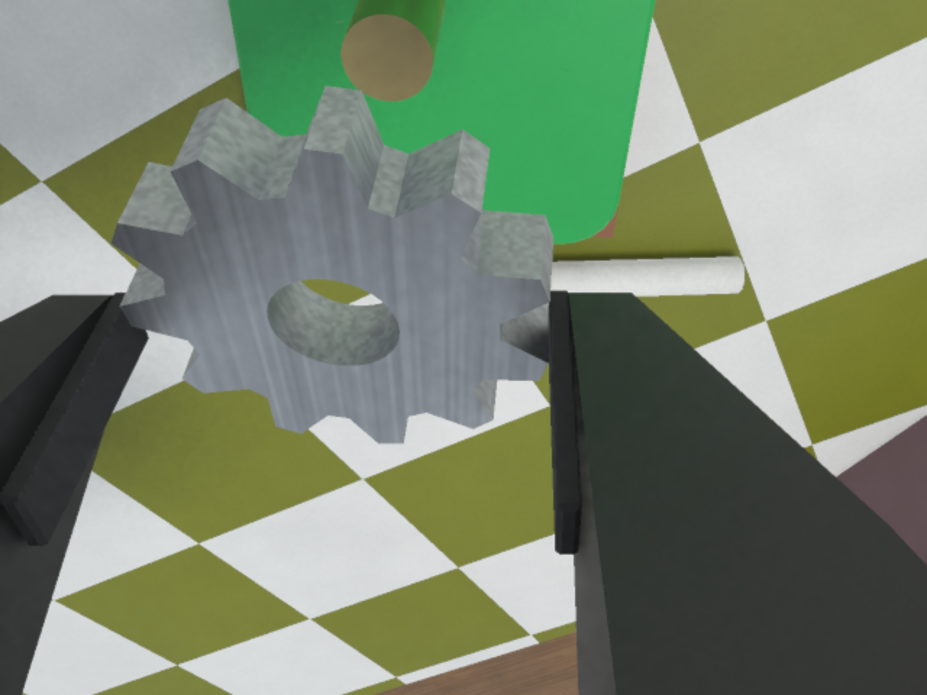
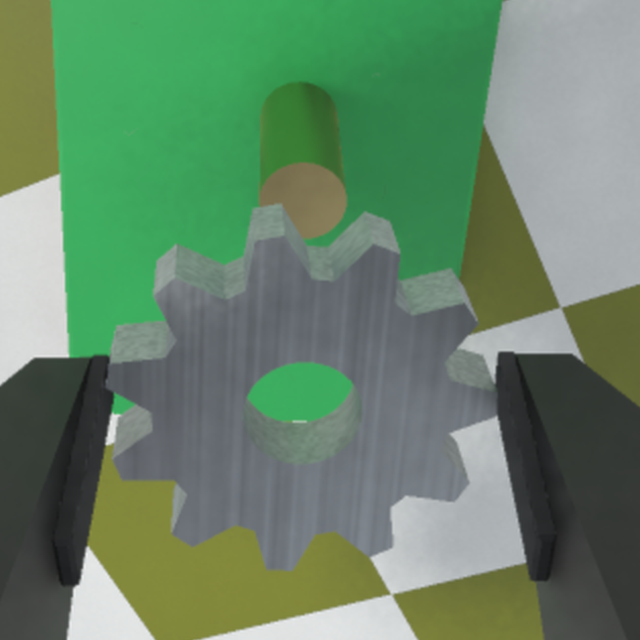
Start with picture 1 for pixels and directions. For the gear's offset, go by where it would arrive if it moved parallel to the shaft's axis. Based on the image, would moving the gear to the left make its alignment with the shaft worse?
No
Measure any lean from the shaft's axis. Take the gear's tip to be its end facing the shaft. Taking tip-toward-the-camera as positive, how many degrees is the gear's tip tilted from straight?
7 degrees
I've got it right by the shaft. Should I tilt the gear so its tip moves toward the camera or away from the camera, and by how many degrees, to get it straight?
Tip away from the camera, 7°
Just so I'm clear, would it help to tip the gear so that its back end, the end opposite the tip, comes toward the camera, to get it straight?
Yes
